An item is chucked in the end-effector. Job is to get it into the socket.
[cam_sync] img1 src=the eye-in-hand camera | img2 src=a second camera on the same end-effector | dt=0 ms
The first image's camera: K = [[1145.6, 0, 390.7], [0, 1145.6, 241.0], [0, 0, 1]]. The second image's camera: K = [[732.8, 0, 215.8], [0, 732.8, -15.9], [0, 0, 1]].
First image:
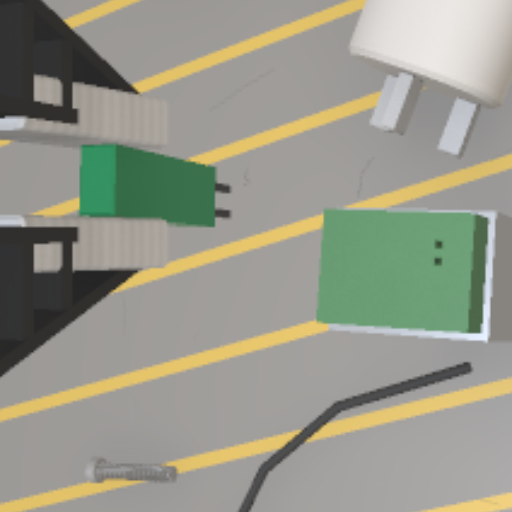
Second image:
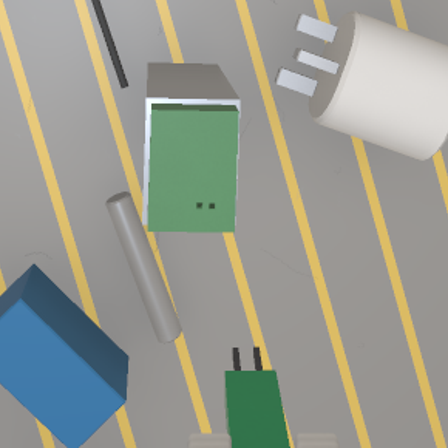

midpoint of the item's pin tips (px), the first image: (227, 201)
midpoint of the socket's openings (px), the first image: (438, 252)
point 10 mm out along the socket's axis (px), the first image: (421, 248)
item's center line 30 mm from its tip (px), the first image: (116, 183)
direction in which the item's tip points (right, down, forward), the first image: [0.29, 0.04, 0.96]
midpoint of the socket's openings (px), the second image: (205, 205)
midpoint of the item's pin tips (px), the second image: (245, 350)
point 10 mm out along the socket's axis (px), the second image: (208, 218)
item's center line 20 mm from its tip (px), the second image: (256, 437)
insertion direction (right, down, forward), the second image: [-0.09, -0.03, 1.00]
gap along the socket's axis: 81.1 mm
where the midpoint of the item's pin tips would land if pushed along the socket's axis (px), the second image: (208, 196)
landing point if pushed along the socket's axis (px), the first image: (426, 248)
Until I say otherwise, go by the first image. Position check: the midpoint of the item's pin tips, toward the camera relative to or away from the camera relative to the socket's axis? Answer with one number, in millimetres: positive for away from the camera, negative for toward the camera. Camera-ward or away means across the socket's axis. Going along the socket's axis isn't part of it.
2.8
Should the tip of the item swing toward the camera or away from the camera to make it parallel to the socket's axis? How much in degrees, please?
toward, 6°
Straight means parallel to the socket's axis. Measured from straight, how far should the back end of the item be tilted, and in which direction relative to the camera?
6°, away from the camera
